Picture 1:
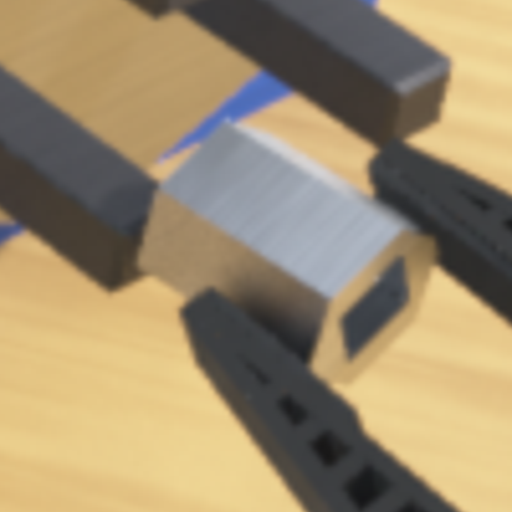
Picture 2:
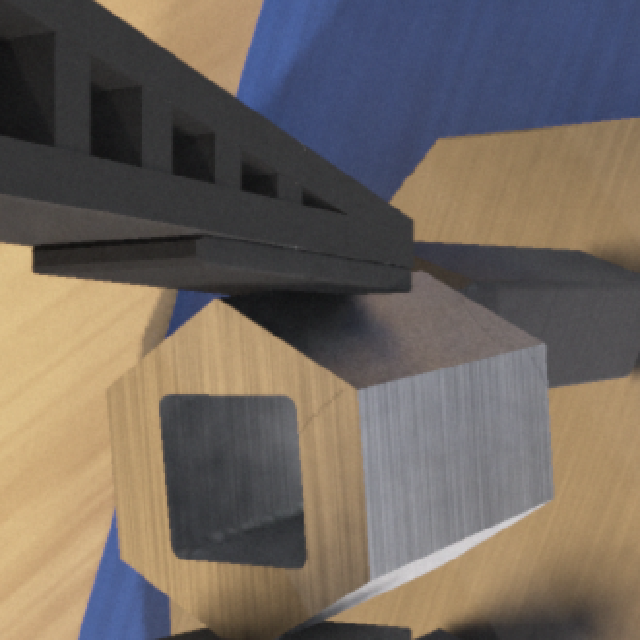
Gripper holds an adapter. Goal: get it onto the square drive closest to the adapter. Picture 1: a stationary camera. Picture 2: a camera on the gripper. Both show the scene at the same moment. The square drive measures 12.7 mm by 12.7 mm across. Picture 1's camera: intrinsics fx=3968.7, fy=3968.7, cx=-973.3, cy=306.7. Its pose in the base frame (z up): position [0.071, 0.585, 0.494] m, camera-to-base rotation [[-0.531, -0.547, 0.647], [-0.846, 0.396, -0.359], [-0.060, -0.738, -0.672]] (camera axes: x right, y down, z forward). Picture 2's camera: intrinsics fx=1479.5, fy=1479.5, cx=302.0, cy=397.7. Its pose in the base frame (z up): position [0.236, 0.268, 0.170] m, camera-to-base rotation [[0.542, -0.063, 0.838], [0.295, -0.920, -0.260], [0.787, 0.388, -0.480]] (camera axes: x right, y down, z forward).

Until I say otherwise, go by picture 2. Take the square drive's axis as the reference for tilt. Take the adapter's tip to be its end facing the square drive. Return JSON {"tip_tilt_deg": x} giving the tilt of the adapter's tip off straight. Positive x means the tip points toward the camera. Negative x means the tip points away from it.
{"tip_tilt_deg": 2}
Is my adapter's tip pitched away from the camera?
No.
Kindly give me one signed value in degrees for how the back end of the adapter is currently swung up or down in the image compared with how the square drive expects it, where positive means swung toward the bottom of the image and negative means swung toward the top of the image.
+4°
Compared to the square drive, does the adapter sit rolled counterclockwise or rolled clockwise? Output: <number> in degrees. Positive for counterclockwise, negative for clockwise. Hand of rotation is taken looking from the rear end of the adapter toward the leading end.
+23
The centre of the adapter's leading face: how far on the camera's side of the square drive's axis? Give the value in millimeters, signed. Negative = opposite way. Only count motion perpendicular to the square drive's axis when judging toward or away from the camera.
+3.8
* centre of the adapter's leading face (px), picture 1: [200, 198]
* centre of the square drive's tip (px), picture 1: [151, 250]
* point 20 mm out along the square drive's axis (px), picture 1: [252, 327]
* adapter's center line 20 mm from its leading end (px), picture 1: [312, 269]
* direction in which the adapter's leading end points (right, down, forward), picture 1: [-0.60, -0.52, 0.61]
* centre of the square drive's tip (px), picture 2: [395, 321]
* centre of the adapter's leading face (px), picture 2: [432, 419]
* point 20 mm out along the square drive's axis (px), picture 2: [278, 326]
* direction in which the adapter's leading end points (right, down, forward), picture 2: [0.57, -0.14, 0.81]
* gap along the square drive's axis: 1.6 mm
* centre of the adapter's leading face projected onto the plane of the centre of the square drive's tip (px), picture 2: [440, 418]
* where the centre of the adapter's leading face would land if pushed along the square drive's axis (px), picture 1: [192, 192]
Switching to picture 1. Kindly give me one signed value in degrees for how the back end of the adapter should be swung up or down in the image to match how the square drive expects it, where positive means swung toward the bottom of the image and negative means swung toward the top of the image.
+3°
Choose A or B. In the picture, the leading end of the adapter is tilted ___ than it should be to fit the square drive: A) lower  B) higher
A
